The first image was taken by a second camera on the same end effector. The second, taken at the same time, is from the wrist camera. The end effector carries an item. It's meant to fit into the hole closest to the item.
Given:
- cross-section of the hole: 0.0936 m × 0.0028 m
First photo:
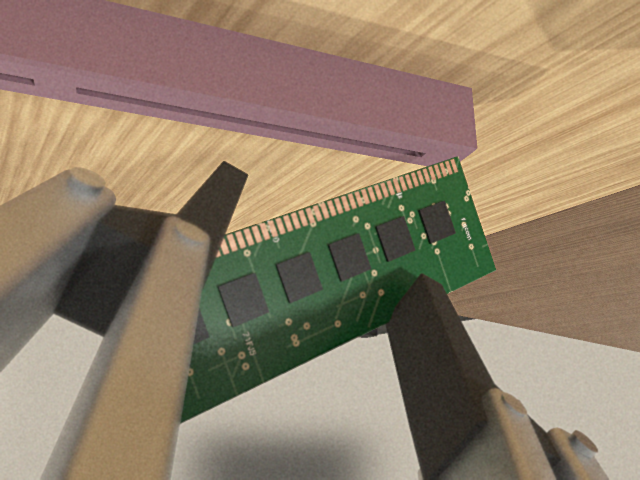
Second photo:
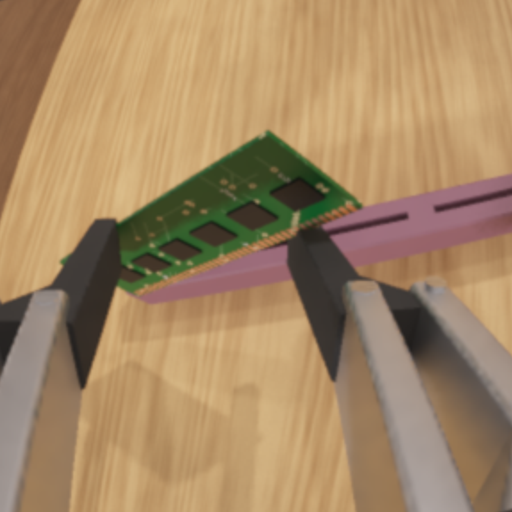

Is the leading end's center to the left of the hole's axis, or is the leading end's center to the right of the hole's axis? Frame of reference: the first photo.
Right
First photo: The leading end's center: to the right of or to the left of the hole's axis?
Right
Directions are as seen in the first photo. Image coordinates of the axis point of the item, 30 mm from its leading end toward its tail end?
[355, 323]
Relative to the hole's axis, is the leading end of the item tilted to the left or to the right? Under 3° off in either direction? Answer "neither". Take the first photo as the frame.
Left
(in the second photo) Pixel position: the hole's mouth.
[274, 244]
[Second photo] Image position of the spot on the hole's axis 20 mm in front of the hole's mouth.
[257, 223]
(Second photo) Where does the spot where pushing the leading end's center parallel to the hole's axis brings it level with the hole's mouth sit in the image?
[253, 281]
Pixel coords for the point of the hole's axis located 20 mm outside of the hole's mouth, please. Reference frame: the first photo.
[264, 195]
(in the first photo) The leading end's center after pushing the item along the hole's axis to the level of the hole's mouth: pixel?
[315, 109]
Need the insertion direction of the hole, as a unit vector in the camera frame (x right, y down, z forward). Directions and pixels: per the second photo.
[0.39, 0.34, 0.86]
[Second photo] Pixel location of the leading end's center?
[227, 260]
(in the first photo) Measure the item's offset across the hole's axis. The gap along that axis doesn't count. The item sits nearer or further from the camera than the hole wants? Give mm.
Nearer, 9 mm.
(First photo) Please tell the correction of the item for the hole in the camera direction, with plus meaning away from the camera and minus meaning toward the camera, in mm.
+9 mm
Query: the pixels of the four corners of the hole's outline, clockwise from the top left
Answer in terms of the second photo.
[156, 264], [403, 212], [405, 219], [157, 271]
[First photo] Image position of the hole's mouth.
[267, 126]
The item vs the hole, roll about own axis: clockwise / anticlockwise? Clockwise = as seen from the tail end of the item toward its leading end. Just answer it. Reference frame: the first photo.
Clockwise
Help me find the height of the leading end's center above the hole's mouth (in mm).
26 mm
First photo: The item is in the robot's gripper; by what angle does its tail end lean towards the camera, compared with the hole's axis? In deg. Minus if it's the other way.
-20
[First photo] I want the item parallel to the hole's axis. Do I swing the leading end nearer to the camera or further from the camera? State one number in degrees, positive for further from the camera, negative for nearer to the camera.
20
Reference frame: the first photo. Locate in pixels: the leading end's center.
[313, 204]
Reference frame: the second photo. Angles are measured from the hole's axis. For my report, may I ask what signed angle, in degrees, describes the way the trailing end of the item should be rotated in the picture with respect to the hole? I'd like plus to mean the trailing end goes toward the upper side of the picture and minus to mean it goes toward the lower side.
-10°
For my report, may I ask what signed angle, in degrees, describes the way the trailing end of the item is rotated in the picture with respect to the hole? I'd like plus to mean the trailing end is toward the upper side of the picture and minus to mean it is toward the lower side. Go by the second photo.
+10°
